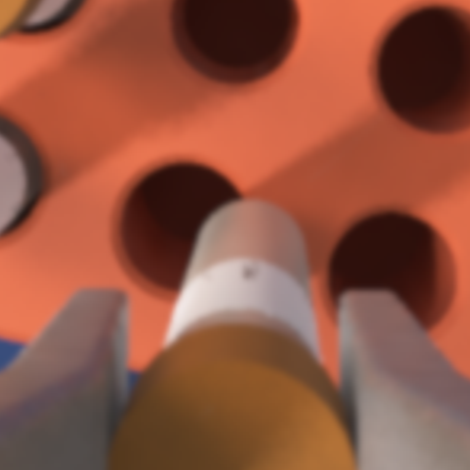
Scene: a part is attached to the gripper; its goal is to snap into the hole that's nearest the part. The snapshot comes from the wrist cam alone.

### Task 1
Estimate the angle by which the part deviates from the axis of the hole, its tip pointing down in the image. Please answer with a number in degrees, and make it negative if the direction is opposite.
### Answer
1

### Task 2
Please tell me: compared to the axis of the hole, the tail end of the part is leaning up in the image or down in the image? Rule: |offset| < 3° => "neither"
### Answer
neither

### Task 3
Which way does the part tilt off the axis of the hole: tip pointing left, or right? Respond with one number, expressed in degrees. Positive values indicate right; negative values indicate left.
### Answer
1

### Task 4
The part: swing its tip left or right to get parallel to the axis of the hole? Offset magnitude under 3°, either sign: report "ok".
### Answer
ok

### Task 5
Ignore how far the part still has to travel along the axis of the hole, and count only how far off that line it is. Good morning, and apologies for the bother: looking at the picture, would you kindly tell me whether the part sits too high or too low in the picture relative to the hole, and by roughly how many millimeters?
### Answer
Too low, by 3 mm

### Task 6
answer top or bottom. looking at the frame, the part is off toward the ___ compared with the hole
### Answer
bottom

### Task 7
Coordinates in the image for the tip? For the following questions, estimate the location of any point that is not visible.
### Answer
[251, 253]

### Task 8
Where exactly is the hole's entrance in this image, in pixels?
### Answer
[184, 228]

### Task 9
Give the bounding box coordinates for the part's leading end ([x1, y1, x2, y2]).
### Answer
[202, 204, 299, 301]

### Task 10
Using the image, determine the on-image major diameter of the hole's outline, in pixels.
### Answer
132

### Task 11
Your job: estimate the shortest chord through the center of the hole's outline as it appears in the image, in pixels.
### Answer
130

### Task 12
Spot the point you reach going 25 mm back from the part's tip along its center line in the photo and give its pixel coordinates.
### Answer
[247, 293]

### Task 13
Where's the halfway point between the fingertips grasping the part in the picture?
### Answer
[233, 404]

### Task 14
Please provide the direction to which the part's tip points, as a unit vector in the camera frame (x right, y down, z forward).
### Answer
[0.02, 0.04, 1.00]

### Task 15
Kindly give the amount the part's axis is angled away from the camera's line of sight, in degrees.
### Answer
10

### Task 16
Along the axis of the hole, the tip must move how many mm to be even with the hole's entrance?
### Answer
Unclear from nearly end-on: roughly 0 to 9 mm. A look from the side would help.

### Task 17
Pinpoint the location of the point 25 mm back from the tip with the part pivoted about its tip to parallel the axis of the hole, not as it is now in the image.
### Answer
[251, 296]

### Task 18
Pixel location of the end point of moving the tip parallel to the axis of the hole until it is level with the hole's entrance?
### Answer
[251, 250]
